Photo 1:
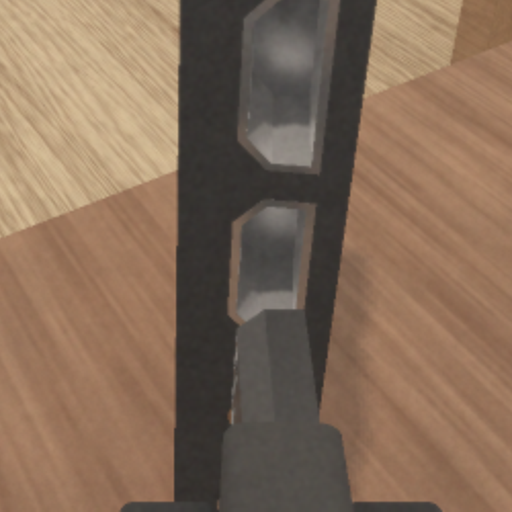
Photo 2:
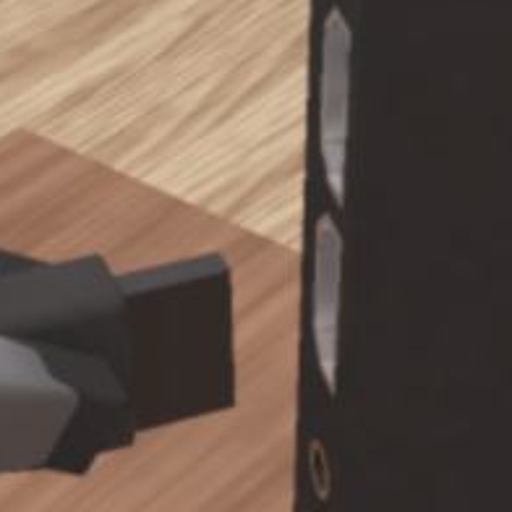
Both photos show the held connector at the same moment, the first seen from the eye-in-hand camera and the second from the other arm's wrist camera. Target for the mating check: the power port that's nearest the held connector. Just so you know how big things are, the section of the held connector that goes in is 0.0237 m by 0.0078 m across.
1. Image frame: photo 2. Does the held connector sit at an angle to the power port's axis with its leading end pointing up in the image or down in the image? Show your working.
Leading end at (224,323)
10 mm back along its center line: (155,340)
If it were straight, that would be at (153,334)
The difference has a component of 7.0 px down in the image
At about 7.36 px/mm, that's 7.0 / 7.36 = 1.0 mm
Its tail end leans asin(1.0 / 10) = 6° that way, so its leading end points up in the image
Answer: Up
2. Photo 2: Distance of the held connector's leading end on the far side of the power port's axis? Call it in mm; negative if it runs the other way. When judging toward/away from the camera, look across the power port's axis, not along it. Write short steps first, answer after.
Photo 2: leading end at (224,323), power port at (326,297)
Photo 1: leading end at (265,371), power port at (268,273)
Let g be the gap along the axis, d the offset away from photo 2's camera, and s the offset downward in photo 2
s ≈ 1.5 mm
In photo 2 it looks 14.4 mm out along the axis: 0.97 g + 0.24 d = 14.4
In photo 1 it looks 0.0 mm across the axis (right is positive): -0.81 d + 0.59 s = 0.0
Solving: g = 14.6 mm, d = 1.1 mm
Answer: 1.1
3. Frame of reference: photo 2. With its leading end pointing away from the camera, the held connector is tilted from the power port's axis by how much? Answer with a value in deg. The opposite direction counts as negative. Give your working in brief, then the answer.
If it were straight, the held connector would be seen about 79° from end-on
It's seen about 75° from end-on
Its tail end leans 79 - 75 = 4° toward the camera, so its leading end points away from the camera
Answer: 4
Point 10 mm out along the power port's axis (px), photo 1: (266,331)
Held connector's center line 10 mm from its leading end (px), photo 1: (271,446)
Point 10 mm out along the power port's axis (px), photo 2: (256,307)
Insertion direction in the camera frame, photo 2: [0.96, -0.14, 0.23]
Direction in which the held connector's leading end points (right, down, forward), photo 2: [0.93, -0.23, 0.29]
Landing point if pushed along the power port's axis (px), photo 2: (326,308)
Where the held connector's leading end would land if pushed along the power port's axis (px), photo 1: (268,283)
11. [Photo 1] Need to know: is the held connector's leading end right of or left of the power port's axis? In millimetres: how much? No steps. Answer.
0.0 mm
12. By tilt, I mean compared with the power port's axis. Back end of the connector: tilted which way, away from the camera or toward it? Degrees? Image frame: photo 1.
Away from the camera, 2°
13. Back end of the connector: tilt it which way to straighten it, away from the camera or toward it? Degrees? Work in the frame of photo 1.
Toward the camera, 2°
